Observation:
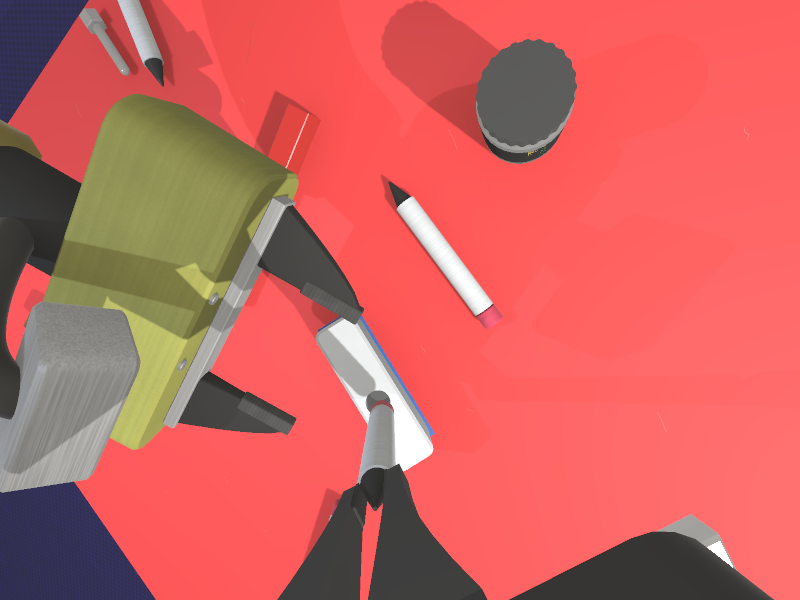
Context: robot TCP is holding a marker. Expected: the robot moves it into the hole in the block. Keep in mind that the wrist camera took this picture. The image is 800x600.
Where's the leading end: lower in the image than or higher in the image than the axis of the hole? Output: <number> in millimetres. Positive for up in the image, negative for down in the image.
-1
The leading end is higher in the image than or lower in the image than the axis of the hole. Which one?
Lower
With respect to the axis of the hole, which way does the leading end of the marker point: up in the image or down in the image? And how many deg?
0 degrees
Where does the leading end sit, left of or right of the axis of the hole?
Right
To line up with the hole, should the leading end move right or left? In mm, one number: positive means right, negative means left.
-3
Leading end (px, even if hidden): x=382, y=411
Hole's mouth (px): x=378, y=402
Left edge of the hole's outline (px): x=365, y=402
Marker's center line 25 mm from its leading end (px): x=381, y=424
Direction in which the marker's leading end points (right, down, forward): [0.00, 0.00, 1.00]
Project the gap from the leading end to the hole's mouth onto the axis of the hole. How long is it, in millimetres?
Can't tell exactly from nearly end-on: about 0 to 27 mm. A look from the side would help.
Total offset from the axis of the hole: 3 mm
